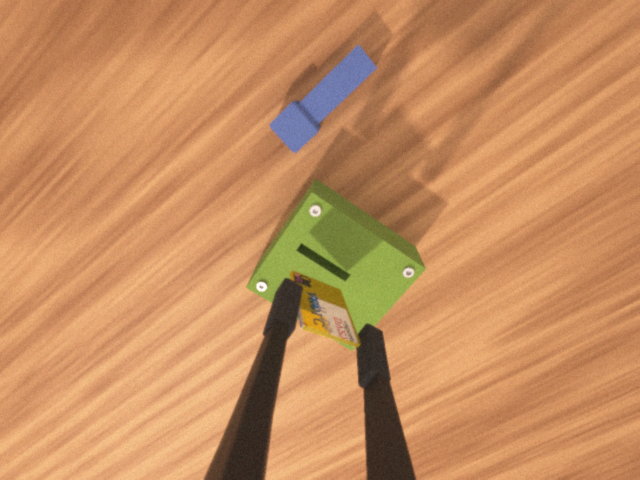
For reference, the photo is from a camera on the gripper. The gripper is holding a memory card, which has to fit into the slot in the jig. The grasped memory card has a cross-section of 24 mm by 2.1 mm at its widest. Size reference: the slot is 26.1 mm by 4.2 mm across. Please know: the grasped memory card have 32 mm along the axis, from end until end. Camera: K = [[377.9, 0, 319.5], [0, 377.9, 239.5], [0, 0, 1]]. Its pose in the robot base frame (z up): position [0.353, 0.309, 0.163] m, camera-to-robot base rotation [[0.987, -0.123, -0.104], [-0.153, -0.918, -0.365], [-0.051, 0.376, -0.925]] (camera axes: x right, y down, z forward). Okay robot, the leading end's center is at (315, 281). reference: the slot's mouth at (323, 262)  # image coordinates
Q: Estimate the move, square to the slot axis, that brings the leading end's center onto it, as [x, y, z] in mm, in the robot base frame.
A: [3.4, 3.3, 0.0]
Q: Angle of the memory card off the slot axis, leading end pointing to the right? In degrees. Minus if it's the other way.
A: -14.3
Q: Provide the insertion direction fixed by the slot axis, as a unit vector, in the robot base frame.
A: [0.00, 0.00, -1.00]
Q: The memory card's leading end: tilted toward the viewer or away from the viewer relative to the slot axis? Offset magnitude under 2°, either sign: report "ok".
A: Toward
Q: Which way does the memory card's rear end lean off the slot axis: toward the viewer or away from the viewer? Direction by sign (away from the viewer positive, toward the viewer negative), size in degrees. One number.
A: 7.2
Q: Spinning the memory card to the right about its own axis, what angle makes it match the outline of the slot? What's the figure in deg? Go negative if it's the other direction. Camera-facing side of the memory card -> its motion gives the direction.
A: 2.5
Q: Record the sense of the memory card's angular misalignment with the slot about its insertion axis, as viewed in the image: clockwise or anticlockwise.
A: anticlockwise
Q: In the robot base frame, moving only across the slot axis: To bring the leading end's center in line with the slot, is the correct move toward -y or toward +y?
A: +y
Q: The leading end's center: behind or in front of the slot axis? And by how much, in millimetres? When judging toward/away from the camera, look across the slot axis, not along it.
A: 4.0 mm behind
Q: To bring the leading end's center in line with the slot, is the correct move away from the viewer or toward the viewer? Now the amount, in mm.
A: 4.0 mm toward
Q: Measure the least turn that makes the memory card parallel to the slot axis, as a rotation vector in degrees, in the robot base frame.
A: [-10, -12, 0]
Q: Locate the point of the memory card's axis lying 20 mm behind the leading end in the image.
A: (325, 313)
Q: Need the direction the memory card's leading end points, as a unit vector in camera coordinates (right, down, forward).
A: [-0.18, -0.50, 0.85]
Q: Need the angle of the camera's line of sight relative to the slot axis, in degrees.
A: 25.7
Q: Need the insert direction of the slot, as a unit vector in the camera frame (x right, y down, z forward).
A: [0.05, -0.38, 0.93]
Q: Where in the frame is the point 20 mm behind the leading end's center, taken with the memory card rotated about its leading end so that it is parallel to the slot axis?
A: (312, 307)
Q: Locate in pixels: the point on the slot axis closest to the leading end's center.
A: (322, 273)
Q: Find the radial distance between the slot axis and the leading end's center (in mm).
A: 4.7
